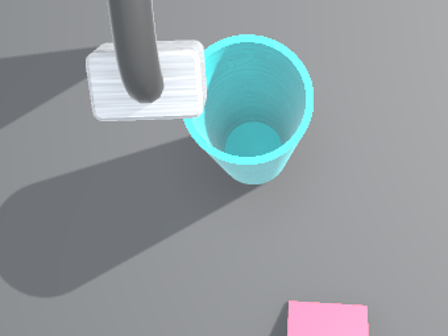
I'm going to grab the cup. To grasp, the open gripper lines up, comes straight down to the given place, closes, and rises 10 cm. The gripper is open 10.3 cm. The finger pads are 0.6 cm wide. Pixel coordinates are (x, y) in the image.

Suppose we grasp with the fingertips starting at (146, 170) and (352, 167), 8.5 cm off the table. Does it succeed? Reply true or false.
false
